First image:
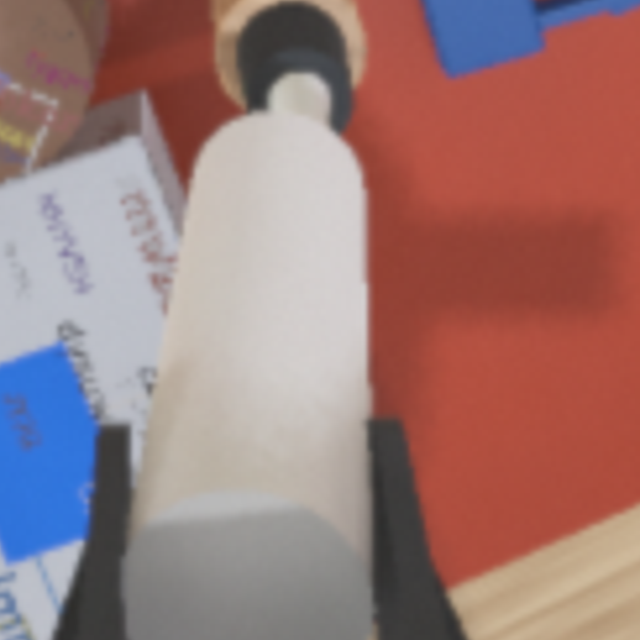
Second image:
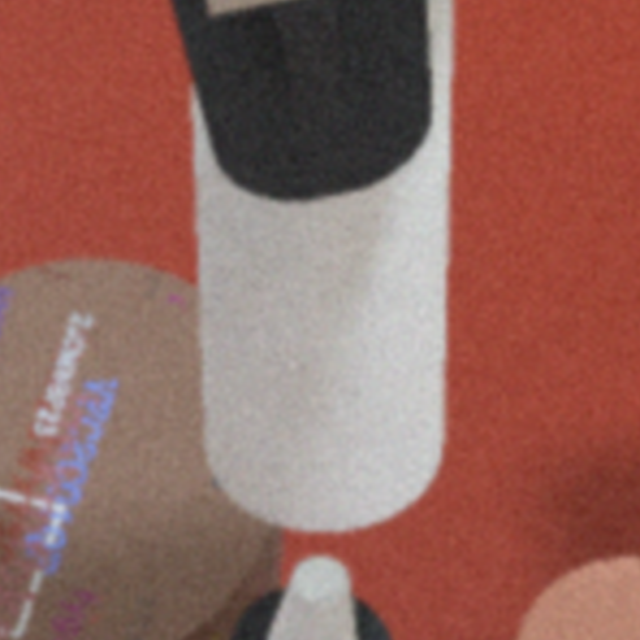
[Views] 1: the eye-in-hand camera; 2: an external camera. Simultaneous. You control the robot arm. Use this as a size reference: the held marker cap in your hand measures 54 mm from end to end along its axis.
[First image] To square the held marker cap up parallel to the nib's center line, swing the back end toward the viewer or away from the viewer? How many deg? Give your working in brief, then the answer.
If it were straight, the held marker cap would be seen about 27° from end-on
It's seen about 30° from end-on
Its back end leans 30 - 27 = 3° away from the viewer, so its leading end points toward the viewer
=> 3° toward
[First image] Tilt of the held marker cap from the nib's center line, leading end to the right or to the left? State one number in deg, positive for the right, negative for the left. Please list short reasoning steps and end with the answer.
Leading end at (277, 189)
50 mm back along its center line: (248, 555)
If it were straight, that would be at (320, 520)
The difference has a component of 76.7 px to the left
At about 13.83 px/mm, that's 76.7 / 13.83 = 5.5 mm
Its back end leans asin(5.5 / 50) = 6° that way, so its leading end points to the right
=> 6
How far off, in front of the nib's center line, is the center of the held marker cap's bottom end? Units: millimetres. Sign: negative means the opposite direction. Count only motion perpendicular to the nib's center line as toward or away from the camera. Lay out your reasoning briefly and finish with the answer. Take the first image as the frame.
The first image: leading end at (277, 189), nib at (306, 138)
The second image: leading end at (324, 444), nib at (320, 580)
Let g be the gap along the axis, d the offset away from the first image's camera, and s the offset to the right in the first image
s ≈ -3.9 mm
In the first image it looks 4.5 mm out along the axis: 0.43 g + 0.9 d + 0.02 s = 4.5
In the second image it looks 10.2 mm out along the axis: 0.58 g - 0.33 d - 0.74 s = 10.2
Solving: g = 12.2 mm, d = -0.7 mm
=> 0.7
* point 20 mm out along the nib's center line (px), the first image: (322, 226)
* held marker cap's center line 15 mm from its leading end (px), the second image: (323, 306)
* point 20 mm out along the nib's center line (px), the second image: (340, 423)
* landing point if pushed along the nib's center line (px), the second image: (312, 538)
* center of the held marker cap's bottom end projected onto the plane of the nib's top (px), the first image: (271, 138)
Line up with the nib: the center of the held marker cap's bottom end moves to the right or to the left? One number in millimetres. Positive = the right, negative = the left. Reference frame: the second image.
1.0
